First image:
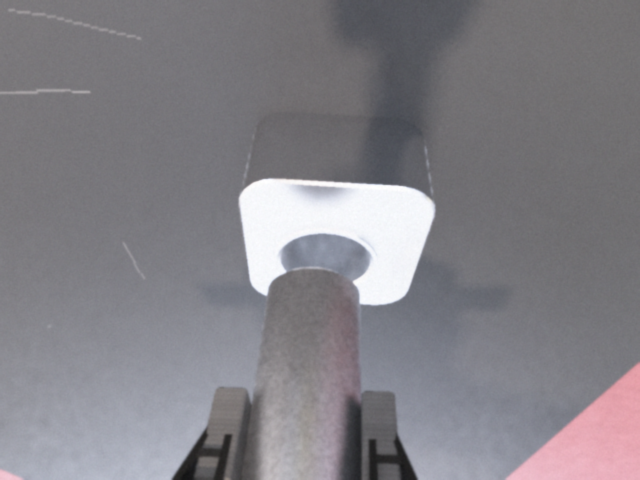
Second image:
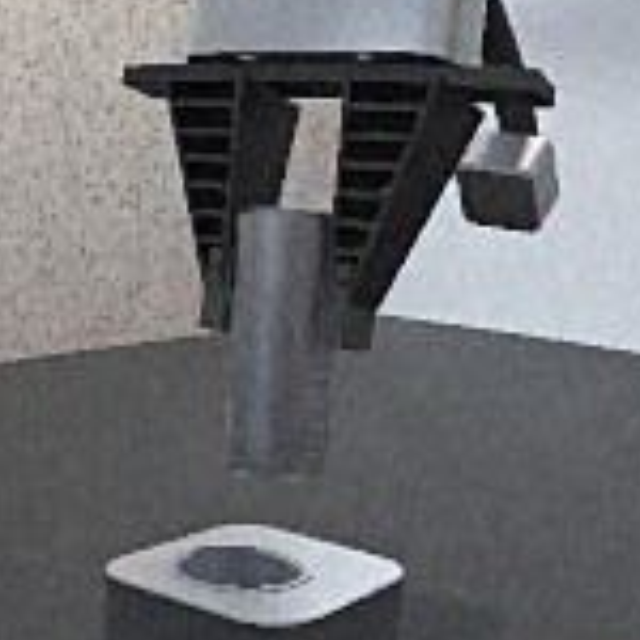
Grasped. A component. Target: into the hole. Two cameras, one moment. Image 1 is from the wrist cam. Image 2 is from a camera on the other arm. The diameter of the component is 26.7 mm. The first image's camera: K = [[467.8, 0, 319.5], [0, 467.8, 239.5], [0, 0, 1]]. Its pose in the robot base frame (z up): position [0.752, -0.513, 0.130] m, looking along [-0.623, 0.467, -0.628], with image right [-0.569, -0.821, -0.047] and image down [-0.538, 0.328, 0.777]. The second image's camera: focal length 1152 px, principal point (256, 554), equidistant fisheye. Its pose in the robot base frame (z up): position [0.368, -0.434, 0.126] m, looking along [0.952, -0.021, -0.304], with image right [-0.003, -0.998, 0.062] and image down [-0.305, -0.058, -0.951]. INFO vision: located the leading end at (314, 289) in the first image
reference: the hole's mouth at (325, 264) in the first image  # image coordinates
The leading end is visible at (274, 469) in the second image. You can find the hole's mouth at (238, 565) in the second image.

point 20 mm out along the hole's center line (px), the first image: (322, 314)
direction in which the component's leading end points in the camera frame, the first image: [0.05, -0.78, 0.63]
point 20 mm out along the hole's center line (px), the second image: (243, 489)
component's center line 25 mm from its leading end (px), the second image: (280, 375)
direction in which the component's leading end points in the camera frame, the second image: [-0.06, 0.95, 0.30]
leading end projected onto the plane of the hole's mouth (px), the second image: (268, 548)
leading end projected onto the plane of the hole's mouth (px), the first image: (317, 232)
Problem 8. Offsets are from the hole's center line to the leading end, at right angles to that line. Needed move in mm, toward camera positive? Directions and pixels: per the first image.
-17.2 mm
